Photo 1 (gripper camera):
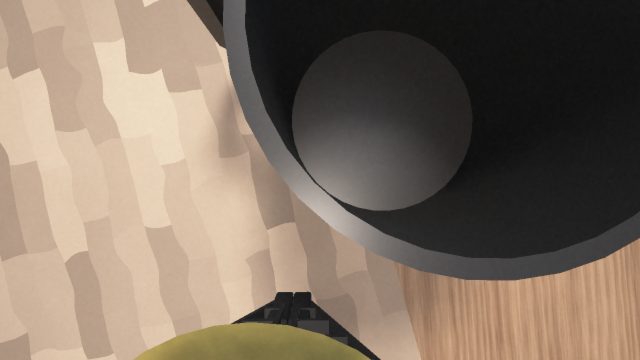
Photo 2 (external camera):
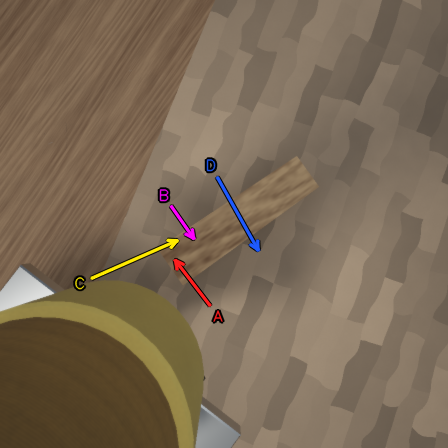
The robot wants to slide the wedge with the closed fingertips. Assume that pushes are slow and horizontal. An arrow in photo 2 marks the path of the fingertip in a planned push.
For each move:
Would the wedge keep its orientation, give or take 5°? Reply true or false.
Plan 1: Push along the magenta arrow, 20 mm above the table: false
